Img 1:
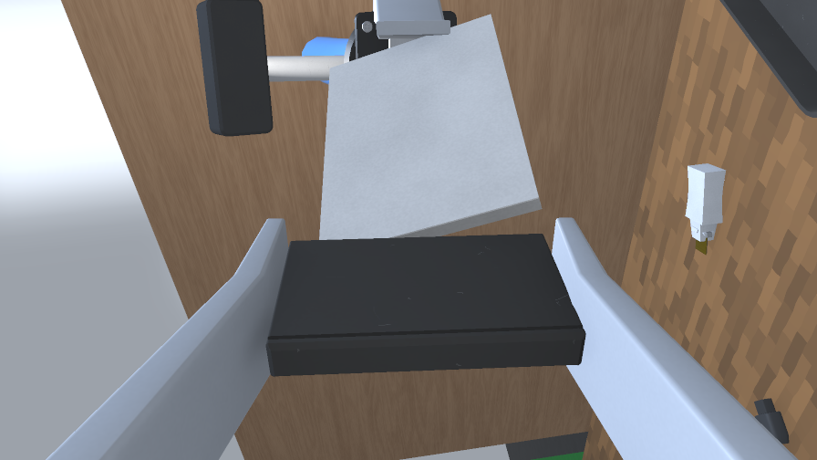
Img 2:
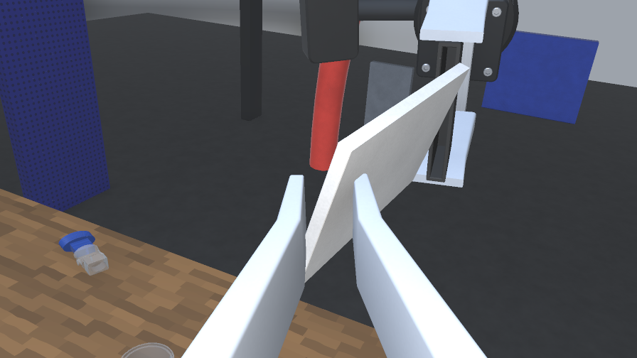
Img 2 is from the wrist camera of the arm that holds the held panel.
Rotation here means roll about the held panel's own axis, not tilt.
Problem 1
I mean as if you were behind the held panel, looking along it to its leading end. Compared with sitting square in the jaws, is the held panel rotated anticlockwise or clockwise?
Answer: Clockwise
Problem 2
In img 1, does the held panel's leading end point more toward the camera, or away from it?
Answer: Toward
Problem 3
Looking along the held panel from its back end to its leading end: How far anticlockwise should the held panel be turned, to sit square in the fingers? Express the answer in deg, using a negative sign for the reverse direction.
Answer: 20
